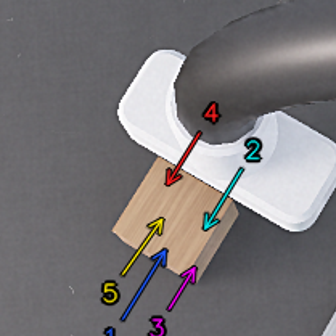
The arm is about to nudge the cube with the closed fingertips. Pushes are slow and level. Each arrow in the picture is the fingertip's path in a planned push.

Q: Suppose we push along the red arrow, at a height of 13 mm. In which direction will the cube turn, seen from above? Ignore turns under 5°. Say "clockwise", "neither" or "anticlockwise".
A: anticlockwise

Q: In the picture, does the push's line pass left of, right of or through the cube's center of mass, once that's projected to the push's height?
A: Left of it

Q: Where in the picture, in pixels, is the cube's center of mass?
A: (177, 221)

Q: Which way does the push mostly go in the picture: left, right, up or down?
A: down

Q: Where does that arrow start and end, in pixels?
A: From (199, 132) to (167, 184)
